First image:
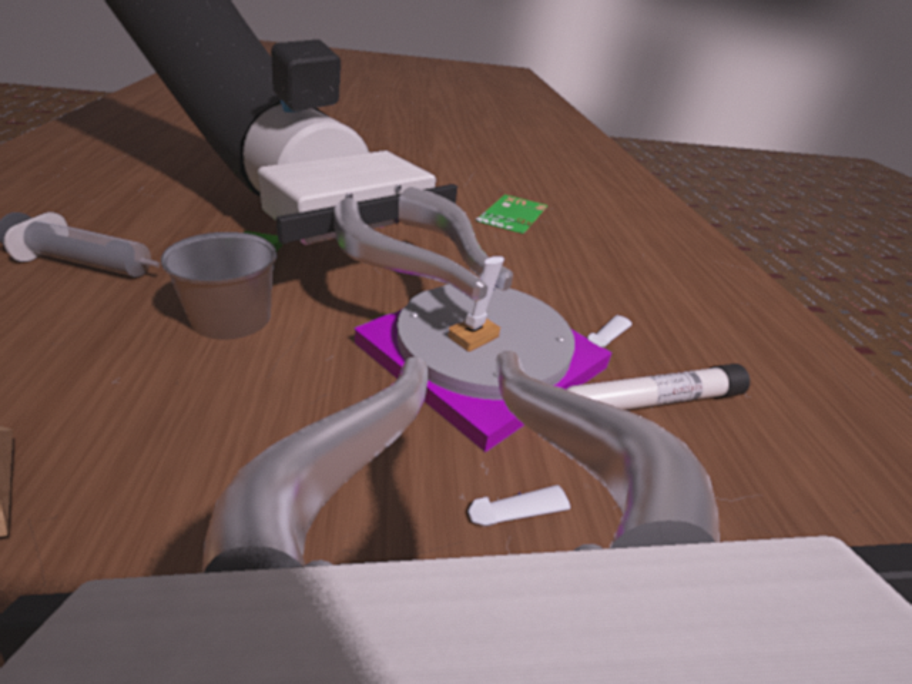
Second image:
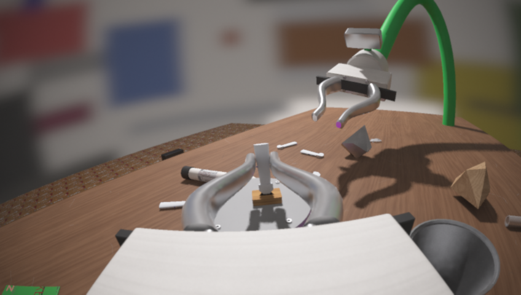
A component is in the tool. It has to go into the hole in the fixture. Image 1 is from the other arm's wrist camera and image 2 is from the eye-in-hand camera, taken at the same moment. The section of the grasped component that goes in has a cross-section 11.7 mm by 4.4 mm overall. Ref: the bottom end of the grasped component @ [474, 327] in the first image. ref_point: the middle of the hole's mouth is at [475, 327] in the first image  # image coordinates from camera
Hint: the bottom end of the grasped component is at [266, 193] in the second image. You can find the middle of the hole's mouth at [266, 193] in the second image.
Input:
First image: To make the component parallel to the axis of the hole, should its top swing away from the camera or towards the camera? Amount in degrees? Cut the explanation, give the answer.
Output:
3° away
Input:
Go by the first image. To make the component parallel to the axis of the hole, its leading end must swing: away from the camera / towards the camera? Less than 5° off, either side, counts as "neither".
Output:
neither
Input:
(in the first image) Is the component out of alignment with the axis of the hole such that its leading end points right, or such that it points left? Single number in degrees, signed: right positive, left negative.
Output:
-6
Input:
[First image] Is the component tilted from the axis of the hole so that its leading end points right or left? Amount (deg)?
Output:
6° left
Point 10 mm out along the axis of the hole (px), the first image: [477, 312]
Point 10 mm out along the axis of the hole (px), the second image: [265, 182]
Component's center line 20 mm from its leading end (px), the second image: [264, 170]
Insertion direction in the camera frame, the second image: [0.08, 0.96, 0.28]
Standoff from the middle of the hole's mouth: 0.3 mm
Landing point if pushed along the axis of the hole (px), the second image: [266, 193]
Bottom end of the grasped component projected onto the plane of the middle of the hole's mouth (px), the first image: [474, 328]
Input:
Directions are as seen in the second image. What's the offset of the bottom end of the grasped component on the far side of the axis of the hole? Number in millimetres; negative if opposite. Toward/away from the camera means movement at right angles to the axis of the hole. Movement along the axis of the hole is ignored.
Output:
0.0
